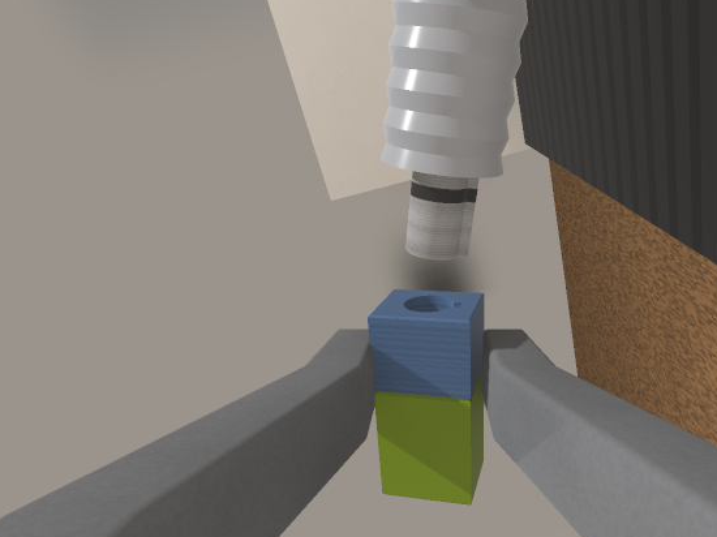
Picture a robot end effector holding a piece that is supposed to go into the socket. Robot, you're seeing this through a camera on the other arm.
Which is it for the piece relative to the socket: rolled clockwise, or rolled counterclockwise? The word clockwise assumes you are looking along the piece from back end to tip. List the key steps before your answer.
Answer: Across its tip, its midline runs from (402, 248) to (461, 255)
Matched to the socket, that would run from (403, 247) to (461, 257)
So it's rolled about 11° counterclockwise
=> Counterclockwise

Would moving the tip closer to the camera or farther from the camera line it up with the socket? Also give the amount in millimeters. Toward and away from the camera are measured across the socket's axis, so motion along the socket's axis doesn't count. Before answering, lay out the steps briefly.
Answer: Tip at (432, 252), socket at (428, 303)
Gap along the axis ≈ 12.7 mm
Pushed straight in, it lands at (434, 312)
Its miss has a component of 9.3 px closer to the camera
Scale that way ≈ 1.59 px/mm
Offset = 9.3 / 1.59 = 5.8 mm
=> 5.8 mm farther

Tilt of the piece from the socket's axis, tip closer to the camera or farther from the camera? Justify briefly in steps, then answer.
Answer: If it were straight, the piece would be seen about 76° from end-on
It's seen about 74° from end-on
Its back end leans 76 - 74 = 2° closer to the camera, so its tip points farther from the camera
=> Farther

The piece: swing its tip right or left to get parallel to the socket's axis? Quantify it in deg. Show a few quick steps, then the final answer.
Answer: Tip at (432, 252)
30 mm back along its center line: (451, 86)
If it were straight, that would be at (426, 85)
The difference has a component of 24.7 px right
At about 5.67 px/mm, that's 24.7 / 5.67 = 4.4 mm
Its back end leans asin(4.4 / 30) = 8° that way, so its tip points left
=> 8 degrees right

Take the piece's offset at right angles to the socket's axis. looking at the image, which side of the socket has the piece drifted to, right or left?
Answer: right

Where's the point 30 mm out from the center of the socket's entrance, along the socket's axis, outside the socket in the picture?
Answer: (422, 157)

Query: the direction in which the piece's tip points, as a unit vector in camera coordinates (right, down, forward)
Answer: [-0.11, 0.89, 0.45]

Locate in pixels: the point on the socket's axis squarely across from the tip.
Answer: (426, 245)
